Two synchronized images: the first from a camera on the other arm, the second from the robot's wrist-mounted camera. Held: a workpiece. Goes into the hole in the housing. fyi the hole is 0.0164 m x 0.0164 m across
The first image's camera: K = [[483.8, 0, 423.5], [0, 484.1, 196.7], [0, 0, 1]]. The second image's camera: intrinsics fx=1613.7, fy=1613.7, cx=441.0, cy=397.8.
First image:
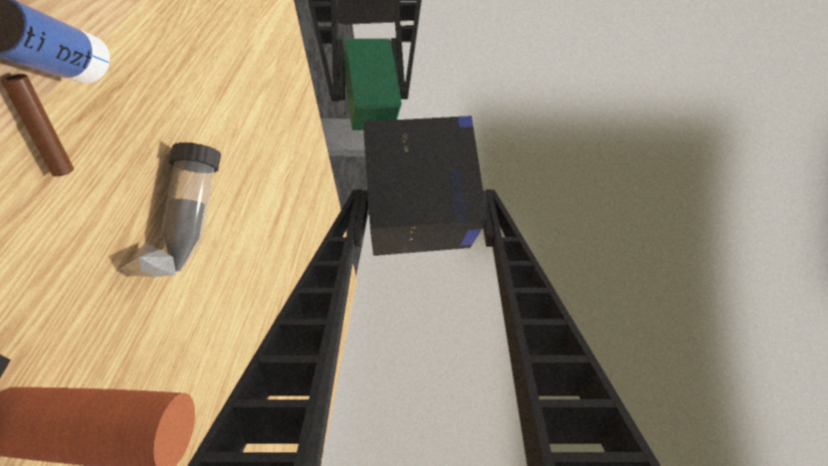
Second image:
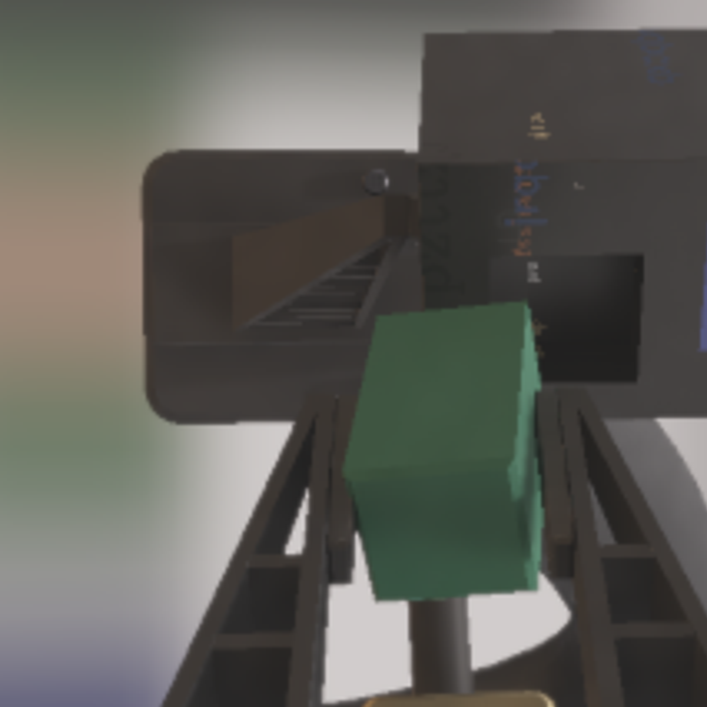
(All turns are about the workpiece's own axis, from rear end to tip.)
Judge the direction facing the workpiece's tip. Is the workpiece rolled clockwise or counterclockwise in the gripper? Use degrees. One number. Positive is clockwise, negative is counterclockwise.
8

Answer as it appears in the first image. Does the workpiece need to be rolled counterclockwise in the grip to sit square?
Yes

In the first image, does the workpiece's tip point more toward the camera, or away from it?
Toward

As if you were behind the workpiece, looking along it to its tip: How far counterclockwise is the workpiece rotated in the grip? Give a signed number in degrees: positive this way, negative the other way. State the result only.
8
